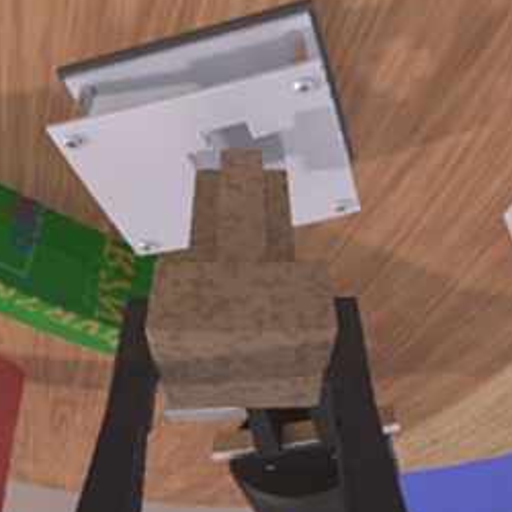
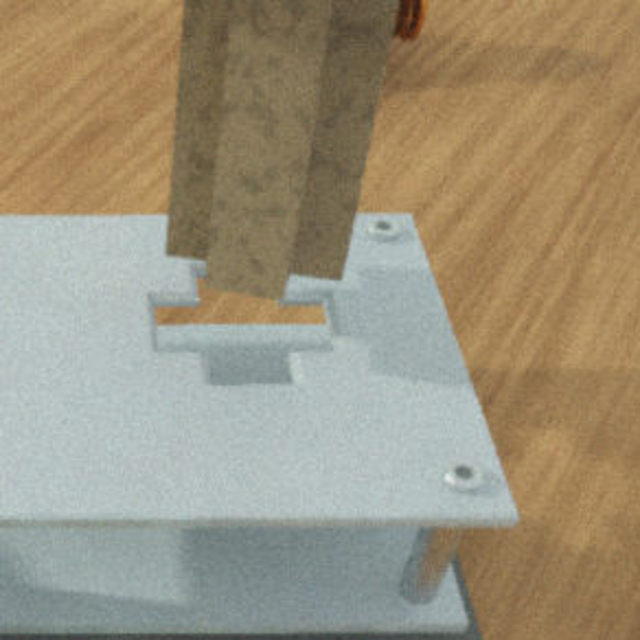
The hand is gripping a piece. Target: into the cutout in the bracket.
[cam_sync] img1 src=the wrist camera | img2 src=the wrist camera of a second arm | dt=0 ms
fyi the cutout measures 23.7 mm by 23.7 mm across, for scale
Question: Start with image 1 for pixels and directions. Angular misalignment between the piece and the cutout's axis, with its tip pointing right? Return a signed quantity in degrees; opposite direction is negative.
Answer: 2

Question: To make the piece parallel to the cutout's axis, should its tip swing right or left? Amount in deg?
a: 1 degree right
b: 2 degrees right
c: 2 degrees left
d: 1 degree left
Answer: c

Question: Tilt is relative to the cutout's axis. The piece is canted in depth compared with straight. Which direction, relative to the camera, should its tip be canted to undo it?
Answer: Toward the camera

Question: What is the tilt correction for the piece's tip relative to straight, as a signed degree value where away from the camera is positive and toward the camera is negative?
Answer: -6°

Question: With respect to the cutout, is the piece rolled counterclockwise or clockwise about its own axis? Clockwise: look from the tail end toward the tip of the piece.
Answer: Clockwise

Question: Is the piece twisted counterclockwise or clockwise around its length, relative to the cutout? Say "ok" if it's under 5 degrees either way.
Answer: Clockwise

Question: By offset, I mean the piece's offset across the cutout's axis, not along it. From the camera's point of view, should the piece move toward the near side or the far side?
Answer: Toward the far side.

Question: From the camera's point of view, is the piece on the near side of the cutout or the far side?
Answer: The near side.
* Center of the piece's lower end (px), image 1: (241, 183)
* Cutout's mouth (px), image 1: (239, 159)
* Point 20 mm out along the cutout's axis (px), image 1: (241, 218)
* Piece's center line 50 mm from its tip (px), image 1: (241, 357)
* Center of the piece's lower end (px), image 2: (258, 249)
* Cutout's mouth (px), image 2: (244, 320)
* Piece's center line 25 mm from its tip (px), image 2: (285, 54)
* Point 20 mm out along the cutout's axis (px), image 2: (264, 191)
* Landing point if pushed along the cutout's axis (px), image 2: (247, 312)
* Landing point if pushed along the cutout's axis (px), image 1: (240, 154)

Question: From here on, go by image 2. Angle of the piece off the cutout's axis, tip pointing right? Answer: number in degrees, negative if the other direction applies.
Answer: 1
